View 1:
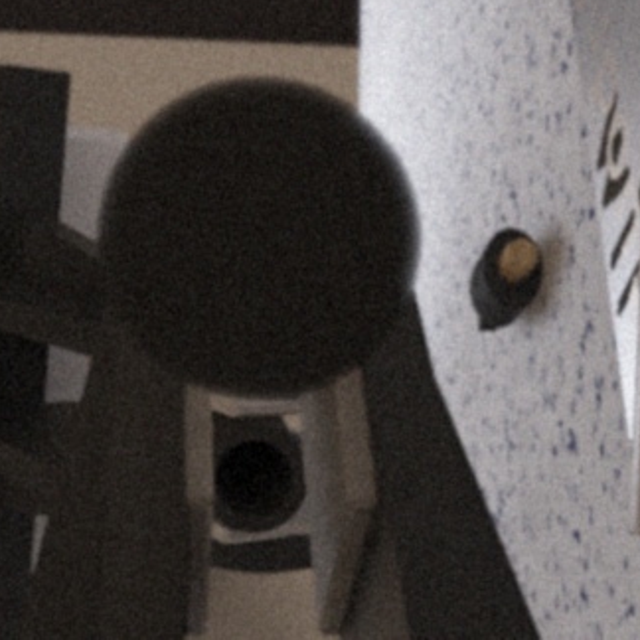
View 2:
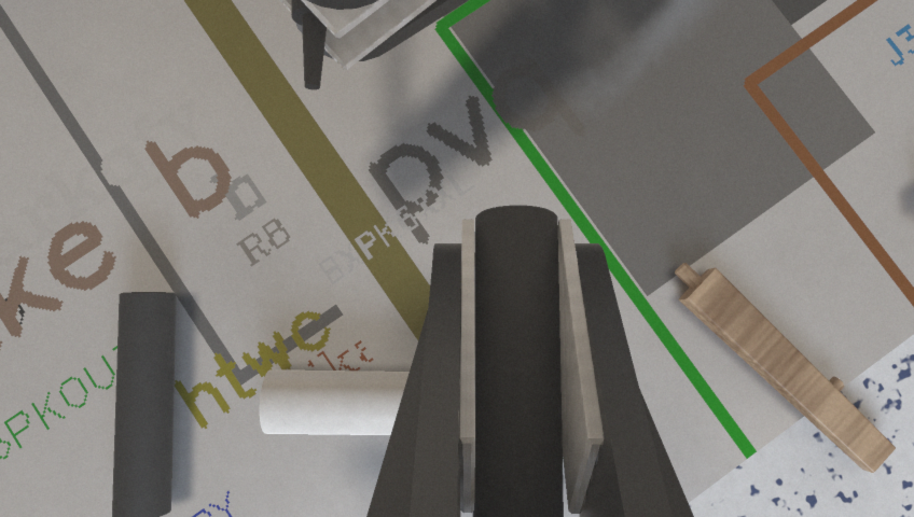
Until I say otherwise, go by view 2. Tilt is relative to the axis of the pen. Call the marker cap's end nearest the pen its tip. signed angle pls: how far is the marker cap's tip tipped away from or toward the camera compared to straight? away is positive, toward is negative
+5°
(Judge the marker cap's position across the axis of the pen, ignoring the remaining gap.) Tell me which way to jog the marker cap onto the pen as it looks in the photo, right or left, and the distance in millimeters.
Left, 29.4 millimeters
